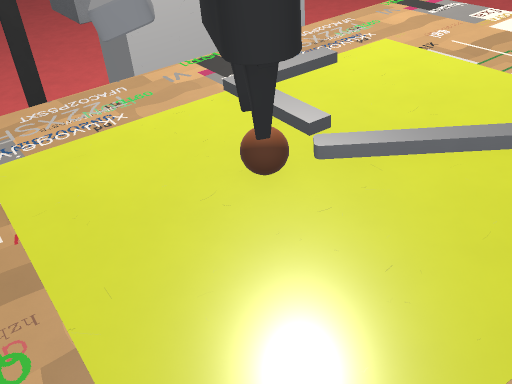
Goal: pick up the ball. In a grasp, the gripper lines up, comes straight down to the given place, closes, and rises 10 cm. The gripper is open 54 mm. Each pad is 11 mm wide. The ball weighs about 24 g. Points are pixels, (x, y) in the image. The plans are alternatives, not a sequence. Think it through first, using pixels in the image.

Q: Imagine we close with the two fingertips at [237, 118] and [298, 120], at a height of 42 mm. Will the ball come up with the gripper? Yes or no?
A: Way in: clear.
Between the pads: nothing. They close 4 mm short of it.
Answer: No

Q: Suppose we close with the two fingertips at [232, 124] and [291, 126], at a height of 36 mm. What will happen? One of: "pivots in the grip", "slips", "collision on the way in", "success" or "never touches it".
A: Way in: clear.
The fingers overlap it by 2 mm from their tips.
They meet a corner or a slope.
That's too steep for friction to hold.
Answer: slips

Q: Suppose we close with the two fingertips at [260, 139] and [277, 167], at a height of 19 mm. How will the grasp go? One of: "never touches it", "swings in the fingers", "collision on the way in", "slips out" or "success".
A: Way in: clear.
The fingers overlap it by 23 mm from their tips.
Width at the pads: 42 mm
Once gripped, the pads press on it head-on.
Weight: about 24 g
Center of mass: [264, 150], 3 mm horizontally from the middle of where it's gripped
The pads can hold that.
Answer: success
